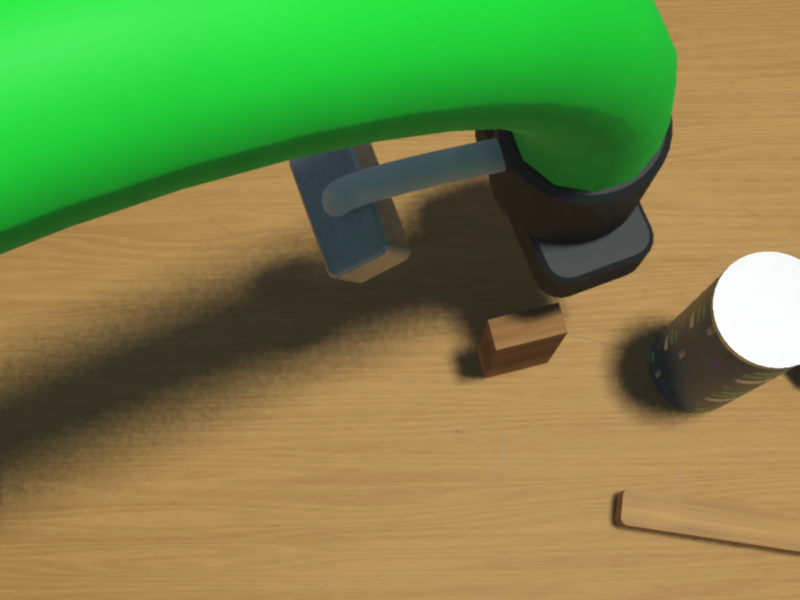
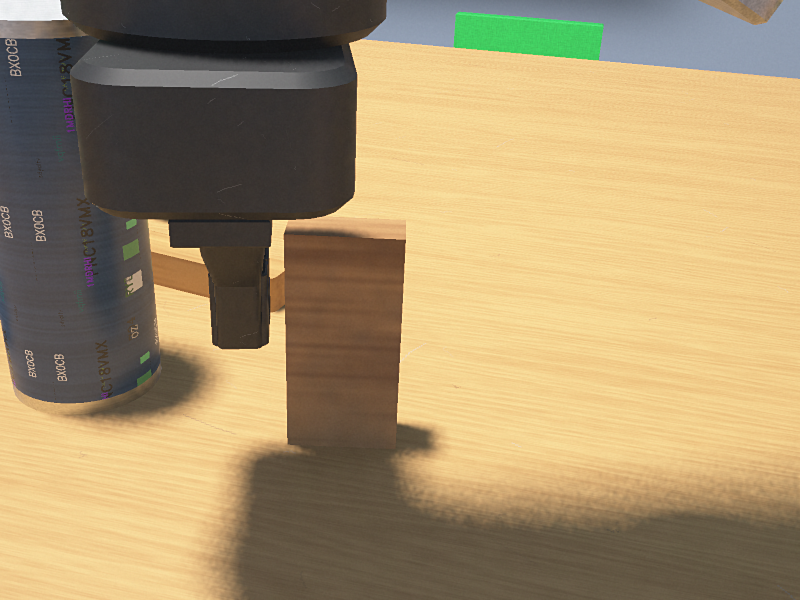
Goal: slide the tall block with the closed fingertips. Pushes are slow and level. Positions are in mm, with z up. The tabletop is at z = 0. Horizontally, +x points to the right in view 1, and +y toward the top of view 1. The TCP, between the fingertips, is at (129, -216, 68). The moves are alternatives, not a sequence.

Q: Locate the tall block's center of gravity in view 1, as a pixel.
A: (519, 342)

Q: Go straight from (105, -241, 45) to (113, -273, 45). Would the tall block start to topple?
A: Yes

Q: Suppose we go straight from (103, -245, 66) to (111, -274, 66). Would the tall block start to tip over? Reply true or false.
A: true
